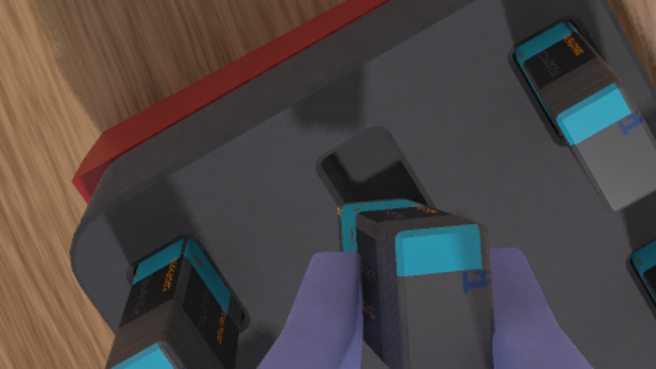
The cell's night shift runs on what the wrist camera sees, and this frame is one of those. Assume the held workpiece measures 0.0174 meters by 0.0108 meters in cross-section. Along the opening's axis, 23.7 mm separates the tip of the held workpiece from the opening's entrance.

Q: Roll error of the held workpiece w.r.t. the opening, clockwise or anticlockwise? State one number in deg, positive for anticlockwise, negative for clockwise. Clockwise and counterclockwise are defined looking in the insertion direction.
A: -29
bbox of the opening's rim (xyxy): [318, 128, 434, 251]
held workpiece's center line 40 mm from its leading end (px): (440, 302)
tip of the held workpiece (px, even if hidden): (375, 259)
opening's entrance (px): (376, 190)

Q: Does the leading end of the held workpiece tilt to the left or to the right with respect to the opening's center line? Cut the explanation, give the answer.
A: left

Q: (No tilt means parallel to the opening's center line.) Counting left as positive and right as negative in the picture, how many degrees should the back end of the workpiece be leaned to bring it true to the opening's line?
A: 10°

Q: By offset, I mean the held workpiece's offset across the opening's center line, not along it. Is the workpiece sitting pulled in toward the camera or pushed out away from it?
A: Pushed out away from the camera, 1 mm.

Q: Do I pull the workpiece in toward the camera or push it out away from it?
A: Pull it in toward the camera, 1 mm.

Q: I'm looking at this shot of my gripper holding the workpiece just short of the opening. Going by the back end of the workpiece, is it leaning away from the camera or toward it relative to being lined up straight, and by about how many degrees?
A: Toward the camera, 18°

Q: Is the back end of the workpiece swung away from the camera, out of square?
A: No
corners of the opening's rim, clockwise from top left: (318, 163), (380, 128), (434, 216), (373, 251)
